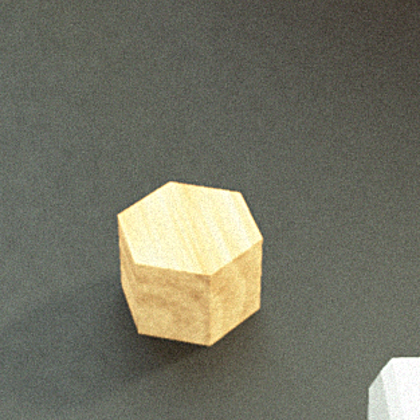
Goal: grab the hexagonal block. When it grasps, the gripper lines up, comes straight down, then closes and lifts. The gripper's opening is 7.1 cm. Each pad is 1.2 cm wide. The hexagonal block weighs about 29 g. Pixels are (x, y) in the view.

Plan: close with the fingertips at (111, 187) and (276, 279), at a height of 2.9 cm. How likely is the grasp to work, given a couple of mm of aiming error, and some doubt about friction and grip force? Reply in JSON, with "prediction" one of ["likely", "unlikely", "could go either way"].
{"prediction": "could go either way"}
